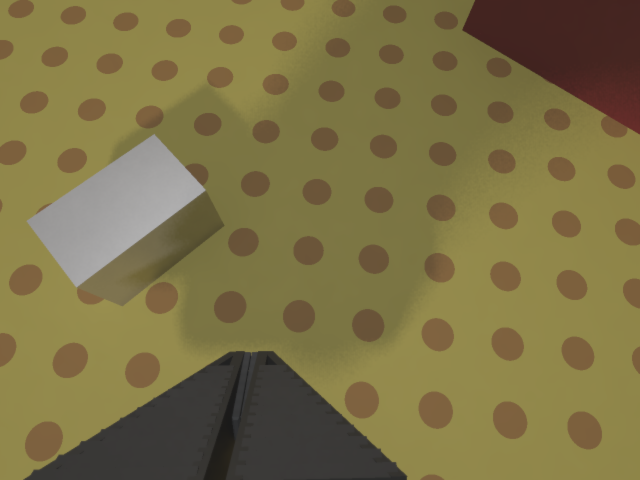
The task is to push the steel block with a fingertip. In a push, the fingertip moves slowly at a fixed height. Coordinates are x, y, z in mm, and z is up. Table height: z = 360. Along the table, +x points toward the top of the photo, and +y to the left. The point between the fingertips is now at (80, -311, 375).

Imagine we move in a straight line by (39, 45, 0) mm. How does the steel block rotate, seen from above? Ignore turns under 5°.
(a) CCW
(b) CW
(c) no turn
b
